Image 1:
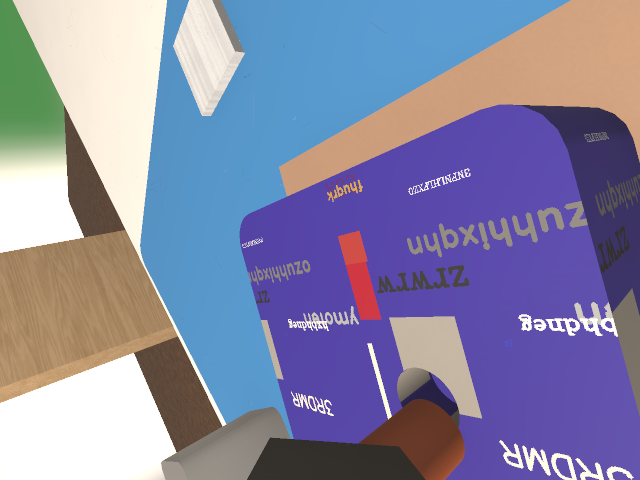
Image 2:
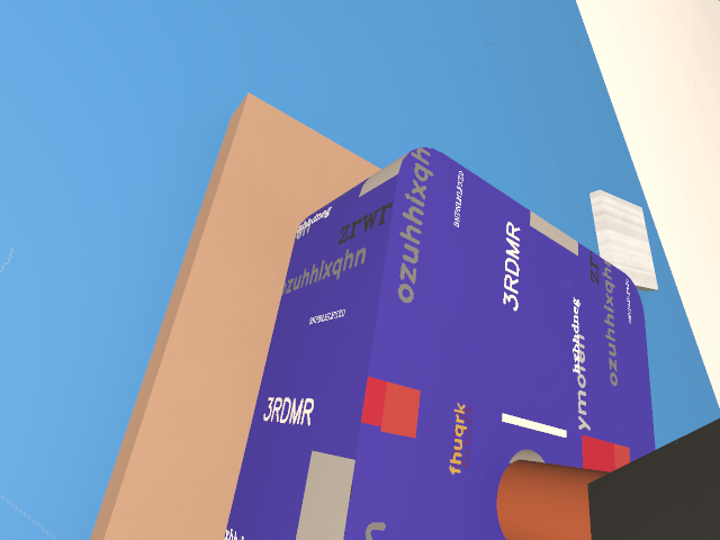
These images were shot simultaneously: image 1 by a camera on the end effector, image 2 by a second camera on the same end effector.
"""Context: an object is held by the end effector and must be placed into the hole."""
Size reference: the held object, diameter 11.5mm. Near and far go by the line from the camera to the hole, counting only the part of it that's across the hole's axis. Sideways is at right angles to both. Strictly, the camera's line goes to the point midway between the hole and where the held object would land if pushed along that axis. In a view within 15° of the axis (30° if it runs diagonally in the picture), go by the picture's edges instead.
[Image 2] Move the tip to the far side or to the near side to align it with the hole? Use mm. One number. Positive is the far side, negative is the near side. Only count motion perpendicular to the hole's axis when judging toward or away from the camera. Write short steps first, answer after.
Image 2: tip at (523, 503), hole at (529, 493)
Image 1: tip at (432, 432), hole at (426, 402)
Let g be the gap along the axis, d the offset away from image 2's camera, and s the offset downward in image 2
s ≈ 1.5 mm
In image 2 it looks -0.8 mm out along the axis: 0.82 g + 0.57 d - 0.01 s = -0.8
In image 1 it looks 2.3 mm out along the axis: 0.74 g - 0.42 d - 0.53 s = 2.3
Solving: g = 1.9 mm, d = -4.1 mm
So: +4.1
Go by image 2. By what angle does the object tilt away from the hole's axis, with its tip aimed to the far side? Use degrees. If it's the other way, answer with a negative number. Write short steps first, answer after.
Tip at (523, 503)
10 mm back along its center line: (593, 519)
If it were straight, that would be at (593, 519)
The difference has a component of 0.0 px to the far side
At about 4.45 px/mm, that's 0.0 / 4.45 = 0.0 mm
Its tail end leans asin(0.0 / 10) = 0° that way
So: 0
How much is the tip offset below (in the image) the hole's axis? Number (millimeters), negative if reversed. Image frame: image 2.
+1.5
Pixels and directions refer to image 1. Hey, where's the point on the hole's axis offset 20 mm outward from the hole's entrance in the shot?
(345, 469)
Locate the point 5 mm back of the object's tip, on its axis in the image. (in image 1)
(415, 448)
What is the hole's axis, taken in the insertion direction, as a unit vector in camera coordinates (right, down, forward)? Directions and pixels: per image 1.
[0.74, -0.21, 0.64]
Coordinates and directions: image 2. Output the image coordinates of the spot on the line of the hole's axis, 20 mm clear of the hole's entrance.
(681, 525)
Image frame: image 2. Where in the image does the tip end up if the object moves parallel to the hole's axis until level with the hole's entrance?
(511, 500)
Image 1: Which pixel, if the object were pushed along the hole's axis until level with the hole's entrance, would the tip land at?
(438, 426)
